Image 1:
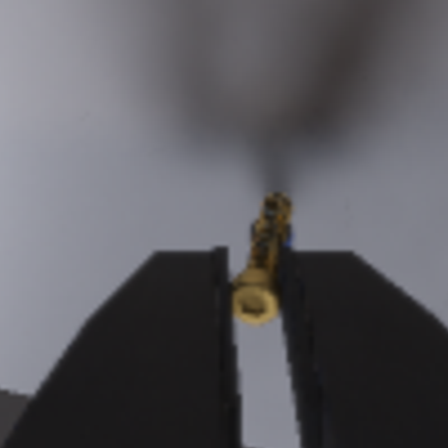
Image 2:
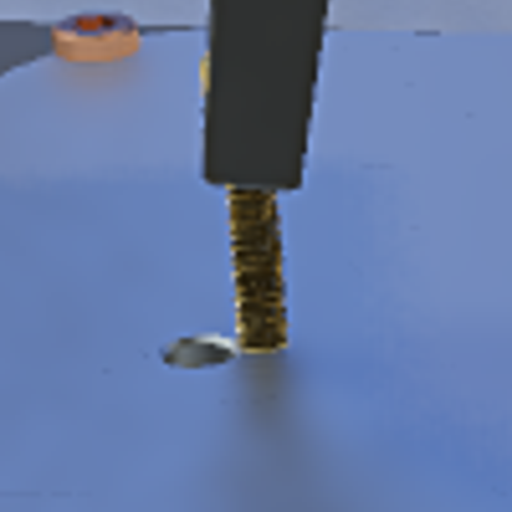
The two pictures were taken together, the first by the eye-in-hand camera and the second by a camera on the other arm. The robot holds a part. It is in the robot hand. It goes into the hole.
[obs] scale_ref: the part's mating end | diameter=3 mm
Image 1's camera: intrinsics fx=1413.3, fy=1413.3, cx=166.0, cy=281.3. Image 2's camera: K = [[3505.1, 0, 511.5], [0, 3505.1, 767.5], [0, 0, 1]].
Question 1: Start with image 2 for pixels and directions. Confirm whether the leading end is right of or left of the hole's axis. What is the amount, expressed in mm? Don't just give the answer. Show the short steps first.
Leading end at [263, 346], hole at [198, 351]
Gap along the axis ≈ 0.3 mm
Pushed straight in, it lands at [263, 351]
Its miss has a component of 64.9 px right
Scale that way ≈ 17.86 px/mm
Offset = 64.9 / 17.86 = 3.6 mm
Final answer: right, 3.6 mm

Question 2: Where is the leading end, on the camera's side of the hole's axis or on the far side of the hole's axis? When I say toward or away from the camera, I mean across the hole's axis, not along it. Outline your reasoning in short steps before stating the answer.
Image 2: leading end at [263, 346], hole at [198, 351]
Image 1: leading end at [278, 205], hole at [270, 234]
Let g be the gap along the axis, d the offset away from image 2's camera, and s the offset to the right in image 2
s ≈ 3.6 mm
In image 2 it looks 0.0 mm out along the axis: 0.92 g + 0.38 d = 0.0
In image 1 it looks 0.6 mm across the axis (right is positive): -1.0 d - 0.01 s = 0.6
Solving: g = 0.3 mm, d = -0.6 mm
Final answer: camera's side

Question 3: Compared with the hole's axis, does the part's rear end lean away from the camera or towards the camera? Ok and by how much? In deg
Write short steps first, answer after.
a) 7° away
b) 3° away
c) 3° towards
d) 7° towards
If it were straight, the part would be seen about 68° from end-on
It's seen about 75° from end-on
Its rear end leans 75 - 68 = 7° away from the camera, so its leading end points towards the camera
Final answer: a
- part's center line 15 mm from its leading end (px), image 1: [255, 296]
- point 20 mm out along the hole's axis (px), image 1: [269, 363]
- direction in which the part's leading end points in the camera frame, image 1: [0.19, -0.57, 0.80]
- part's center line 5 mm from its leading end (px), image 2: [257, 258]
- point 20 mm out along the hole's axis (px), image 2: [168, 3]
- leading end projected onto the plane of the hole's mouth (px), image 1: [278, 203]

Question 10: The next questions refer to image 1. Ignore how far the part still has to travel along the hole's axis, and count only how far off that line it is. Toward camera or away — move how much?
3.6 mm away from the camera.

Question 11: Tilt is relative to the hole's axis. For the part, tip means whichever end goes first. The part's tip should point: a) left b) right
a
